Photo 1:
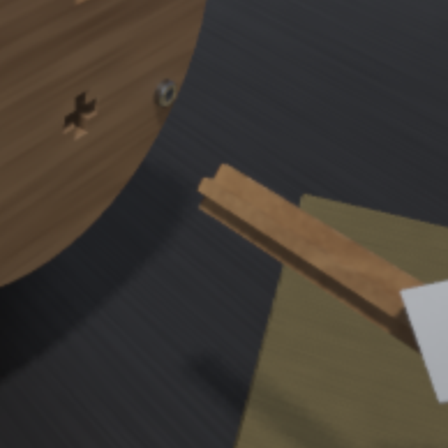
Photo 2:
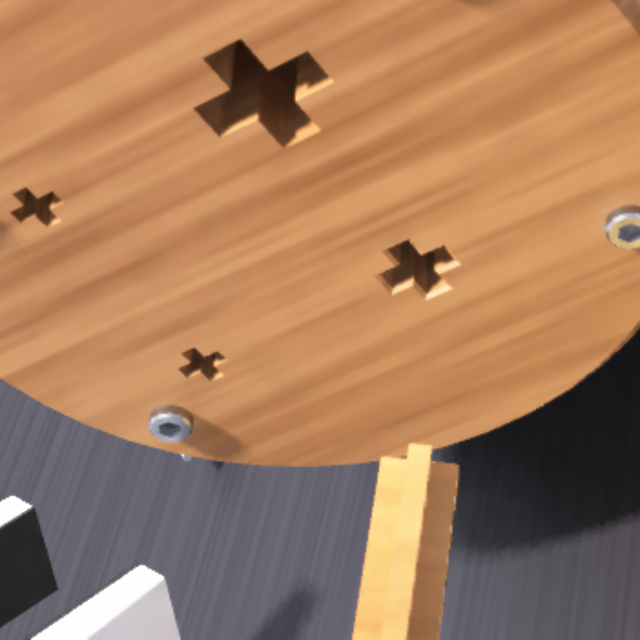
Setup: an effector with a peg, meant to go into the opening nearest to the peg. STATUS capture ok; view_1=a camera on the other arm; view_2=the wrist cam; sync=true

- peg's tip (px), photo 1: [212, 185]
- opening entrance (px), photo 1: [81, 115]
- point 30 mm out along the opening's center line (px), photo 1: [228, 189]
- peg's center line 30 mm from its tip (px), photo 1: [383, 293]
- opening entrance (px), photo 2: [417, 270]
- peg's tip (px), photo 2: [420, 463]
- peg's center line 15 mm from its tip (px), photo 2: [402, 593]
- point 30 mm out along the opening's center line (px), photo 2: [416, 482]
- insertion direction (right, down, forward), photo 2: [-0.01, -0.66, 0.75]
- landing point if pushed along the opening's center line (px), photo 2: [420, 274]
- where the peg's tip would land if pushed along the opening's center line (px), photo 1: [81, 118]

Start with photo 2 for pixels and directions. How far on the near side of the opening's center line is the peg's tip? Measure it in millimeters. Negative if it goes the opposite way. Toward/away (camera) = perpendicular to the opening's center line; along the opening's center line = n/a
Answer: -0.7

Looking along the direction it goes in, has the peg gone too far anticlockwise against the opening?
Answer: No

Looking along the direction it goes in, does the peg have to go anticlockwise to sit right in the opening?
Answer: Yes

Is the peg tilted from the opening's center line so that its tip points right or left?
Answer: right

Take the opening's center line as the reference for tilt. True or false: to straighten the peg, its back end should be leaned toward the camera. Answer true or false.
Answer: true
